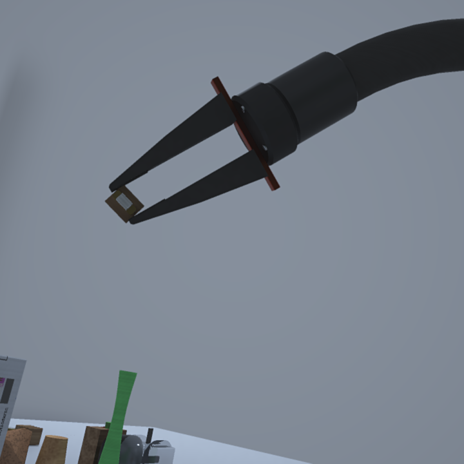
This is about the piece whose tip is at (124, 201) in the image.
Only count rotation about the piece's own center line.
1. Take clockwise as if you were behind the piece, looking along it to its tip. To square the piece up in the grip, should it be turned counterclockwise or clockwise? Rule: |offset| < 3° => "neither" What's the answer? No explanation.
Counterclockwise

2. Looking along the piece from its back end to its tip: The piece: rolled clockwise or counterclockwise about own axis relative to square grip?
Clockwise

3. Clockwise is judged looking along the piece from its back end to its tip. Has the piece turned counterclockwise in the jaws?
No
